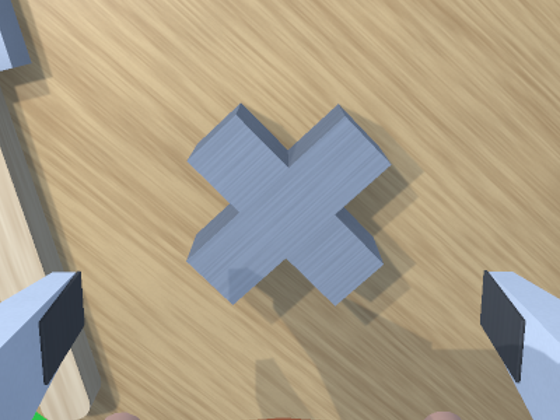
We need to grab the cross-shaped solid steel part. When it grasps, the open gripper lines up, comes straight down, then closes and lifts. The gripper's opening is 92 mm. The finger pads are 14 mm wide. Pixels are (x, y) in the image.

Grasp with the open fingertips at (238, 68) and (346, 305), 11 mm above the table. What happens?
It's held firmly, and lifts cleanly.
